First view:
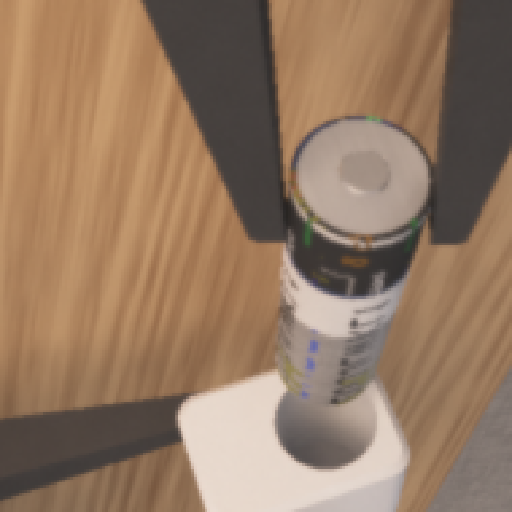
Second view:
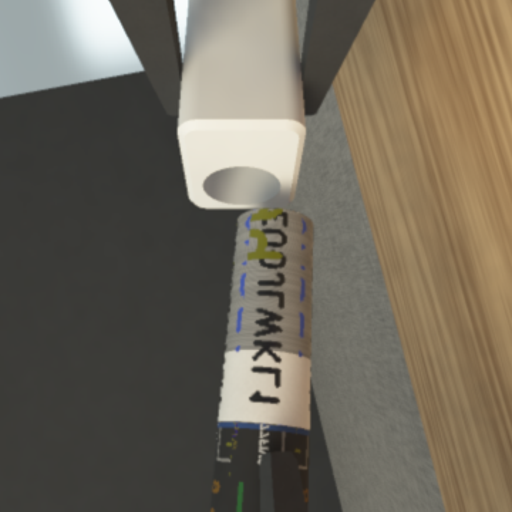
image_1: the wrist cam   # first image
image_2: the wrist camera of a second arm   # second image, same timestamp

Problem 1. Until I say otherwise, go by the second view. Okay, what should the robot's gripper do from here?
Tilt the gripped cell's back end 5° right, pivoting on its tip. Move the gripped cell 9 mm left and 4 mm towards the camera. Then slide it straight in.
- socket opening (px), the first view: x=325, y=420
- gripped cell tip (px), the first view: x=326, y=358
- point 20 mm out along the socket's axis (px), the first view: x=327, y=381
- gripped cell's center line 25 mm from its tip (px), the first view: x=336, y=308
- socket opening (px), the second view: x=241, y=186
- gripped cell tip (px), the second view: x=275, y=223
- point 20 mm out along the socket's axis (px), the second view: x=241, y=253
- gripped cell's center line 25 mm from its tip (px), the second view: x=270, y=313
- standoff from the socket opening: 10 mm
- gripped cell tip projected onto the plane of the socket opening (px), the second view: x=274, y=192
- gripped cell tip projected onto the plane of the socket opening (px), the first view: x=325, y=378

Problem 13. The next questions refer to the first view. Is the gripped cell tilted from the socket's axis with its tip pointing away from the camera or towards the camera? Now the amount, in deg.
4° away

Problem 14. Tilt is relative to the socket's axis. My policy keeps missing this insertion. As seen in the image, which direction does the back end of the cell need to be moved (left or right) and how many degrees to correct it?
Left, 4 degrees
